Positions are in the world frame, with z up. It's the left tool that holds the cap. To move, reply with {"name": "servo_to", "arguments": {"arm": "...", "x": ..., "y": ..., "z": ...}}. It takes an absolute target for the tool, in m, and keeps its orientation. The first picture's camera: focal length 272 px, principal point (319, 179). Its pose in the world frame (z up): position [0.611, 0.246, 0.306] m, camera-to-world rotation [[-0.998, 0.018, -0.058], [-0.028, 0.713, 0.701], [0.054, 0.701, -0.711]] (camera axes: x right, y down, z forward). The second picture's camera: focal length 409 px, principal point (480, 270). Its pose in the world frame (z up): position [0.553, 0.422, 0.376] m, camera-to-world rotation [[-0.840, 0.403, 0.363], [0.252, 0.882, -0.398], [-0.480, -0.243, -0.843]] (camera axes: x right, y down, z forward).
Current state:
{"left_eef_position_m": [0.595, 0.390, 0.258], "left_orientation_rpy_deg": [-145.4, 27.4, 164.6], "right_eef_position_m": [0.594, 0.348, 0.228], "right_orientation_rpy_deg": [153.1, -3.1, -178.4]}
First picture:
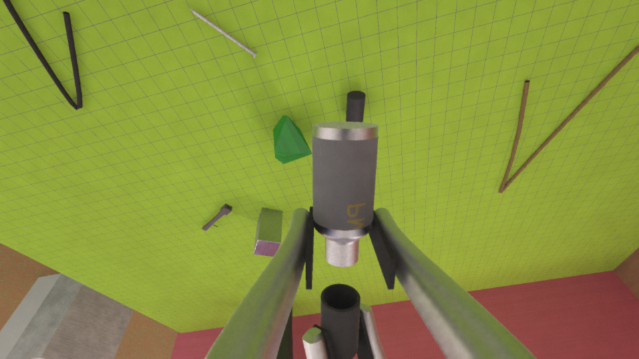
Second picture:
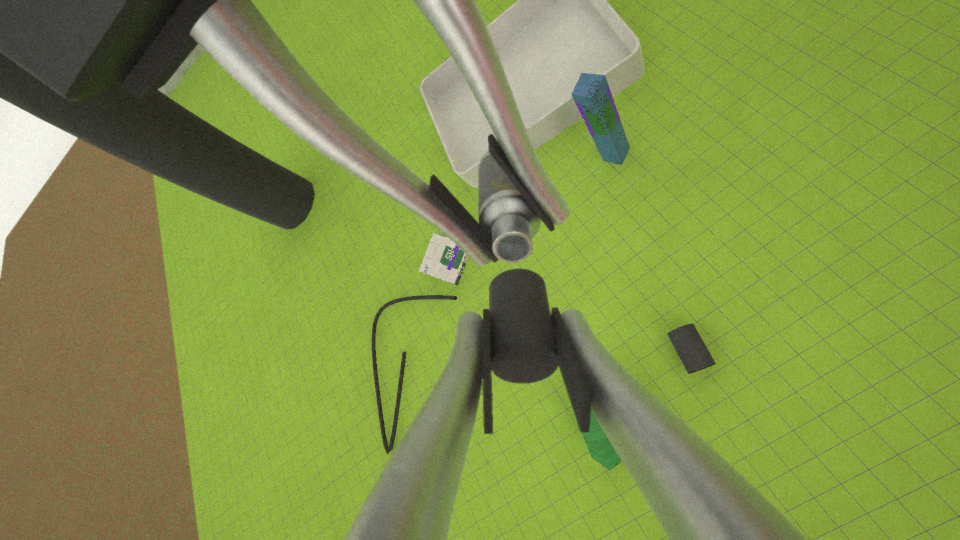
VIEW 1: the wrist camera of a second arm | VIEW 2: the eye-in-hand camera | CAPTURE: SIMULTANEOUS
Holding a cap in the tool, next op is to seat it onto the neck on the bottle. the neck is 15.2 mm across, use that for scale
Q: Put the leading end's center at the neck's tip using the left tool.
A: {"name": "servo_to", "arguments": {"arm": "left", "x": 0.595, "y": 0.371, "z": 0.248}}
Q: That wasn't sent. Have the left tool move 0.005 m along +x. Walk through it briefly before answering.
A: Now at [0.595, 0.390, 0.258]
Move by [0.005, 0.000, 0.000]
x: 0.595 + 0.005 = 0.600
y: 0.390 + 0.000 = 0.390
z: 0.258 + 0.000 = 0.258
=> {"name": "servo_to", "arguments": {"arm": "left", "x": 0.600, "y": 0.390, "z": 0.258}}
